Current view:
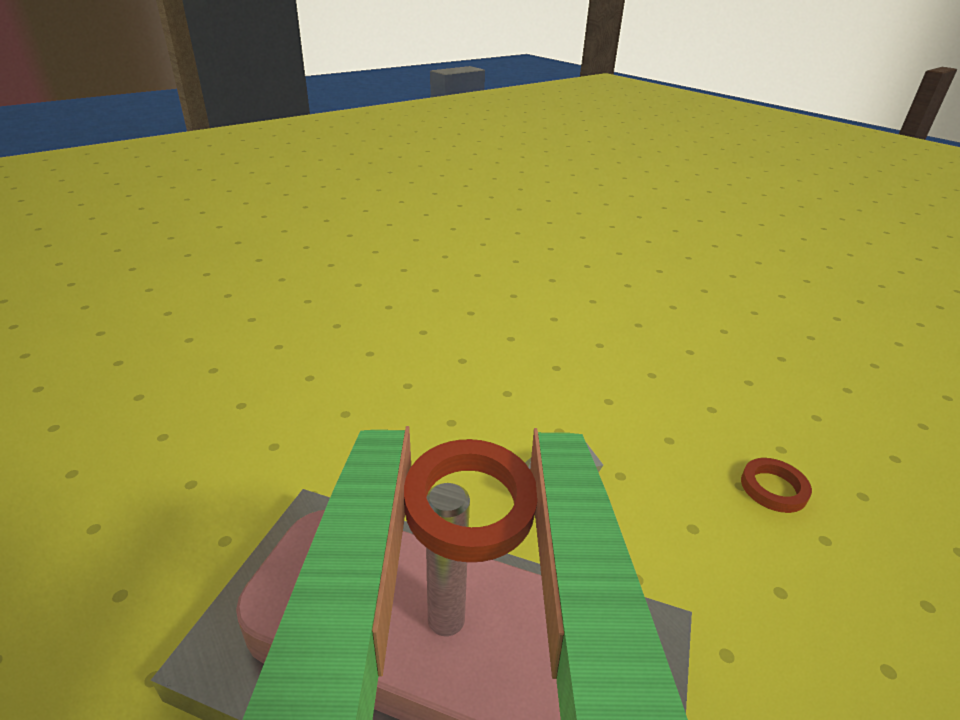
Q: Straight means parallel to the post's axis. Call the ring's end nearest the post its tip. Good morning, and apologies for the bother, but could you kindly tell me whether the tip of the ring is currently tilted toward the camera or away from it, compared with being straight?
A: Away
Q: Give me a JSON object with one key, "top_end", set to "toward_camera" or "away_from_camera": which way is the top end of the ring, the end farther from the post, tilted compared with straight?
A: {"top_end": "toward_camera"}
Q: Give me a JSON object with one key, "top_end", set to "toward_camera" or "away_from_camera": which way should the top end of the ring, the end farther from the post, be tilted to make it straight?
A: {"top_end": "away_from_camera"}
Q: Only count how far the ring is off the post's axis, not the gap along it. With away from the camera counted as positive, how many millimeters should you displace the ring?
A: 10.8 mm
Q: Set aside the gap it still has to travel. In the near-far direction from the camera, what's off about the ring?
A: It's too near the camera.
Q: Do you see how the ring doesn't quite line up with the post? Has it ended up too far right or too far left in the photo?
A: It's ended up too far right.
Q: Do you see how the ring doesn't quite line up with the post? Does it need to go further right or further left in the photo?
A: It needs to go further left.
